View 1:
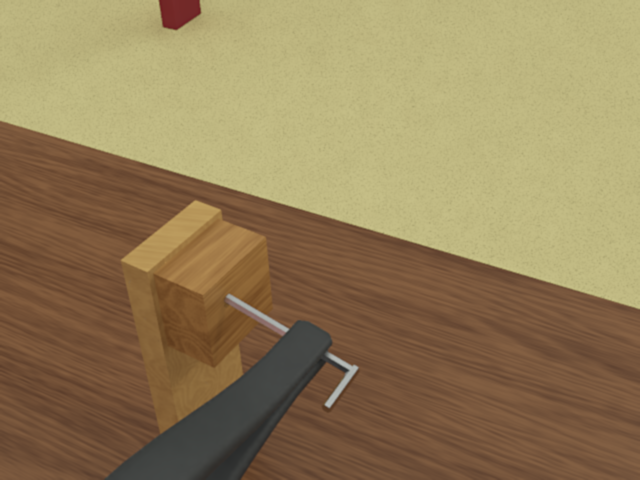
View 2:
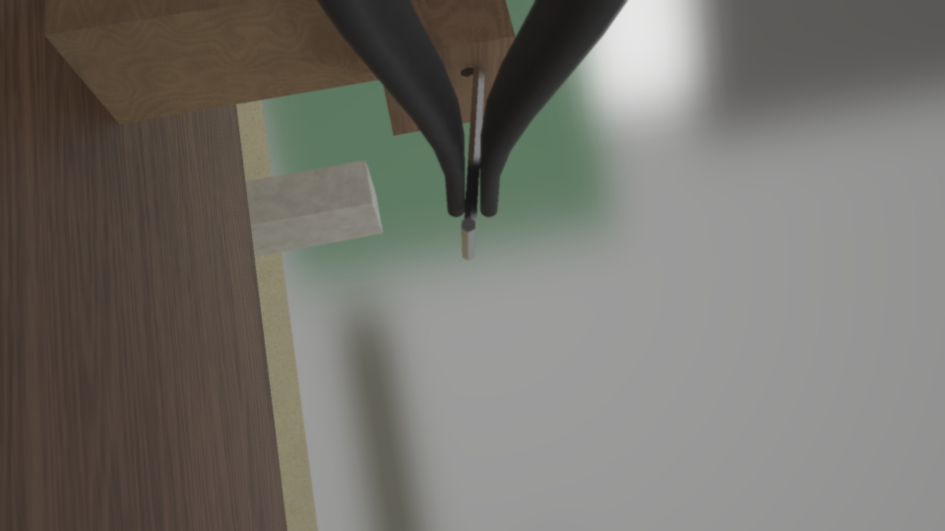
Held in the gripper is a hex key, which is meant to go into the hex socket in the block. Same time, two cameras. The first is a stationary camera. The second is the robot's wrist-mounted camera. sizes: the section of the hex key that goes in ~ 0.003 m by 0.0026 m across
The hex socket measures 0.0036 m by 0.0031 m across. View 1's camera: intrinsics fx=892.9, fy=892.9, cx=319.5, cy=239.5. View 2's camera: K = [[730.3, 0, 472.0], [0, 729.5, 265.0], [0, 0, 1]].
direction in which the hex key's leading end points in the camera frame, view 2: [0.05, -0.95, 0.31]
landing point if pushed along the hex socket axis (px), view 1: (225, 297)
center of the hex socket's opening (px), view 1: (227, 302)
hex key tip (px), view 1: (226, 297)

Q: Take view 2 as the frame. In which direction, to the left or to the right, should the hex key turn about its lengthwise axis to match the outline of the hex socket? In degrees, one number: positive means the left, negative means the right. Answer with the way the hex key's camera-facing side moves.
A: 0
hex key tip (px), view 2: (479, 69)
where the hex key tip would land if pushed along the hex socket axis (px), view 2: (478, 68)
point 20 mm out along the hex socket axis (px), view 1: (282, 326)

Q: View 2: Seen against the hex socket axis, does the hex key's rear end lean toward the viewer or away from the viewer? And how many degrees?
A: away, 1°
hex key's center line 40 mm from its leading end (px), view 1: (342, 366)
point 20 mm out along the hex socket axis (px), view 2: (485, 147)
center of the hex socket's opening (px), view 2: (467, 72)
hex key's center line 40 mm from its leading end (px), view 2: (469, 236)

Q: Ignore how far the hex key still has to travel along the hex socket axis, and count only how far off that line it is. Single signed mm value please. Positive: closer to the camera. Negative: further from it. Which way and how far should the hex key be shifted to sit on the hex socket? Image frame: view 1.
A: -2.4

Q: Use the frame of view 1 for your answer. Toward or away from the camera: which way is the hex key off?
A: Toward the camera
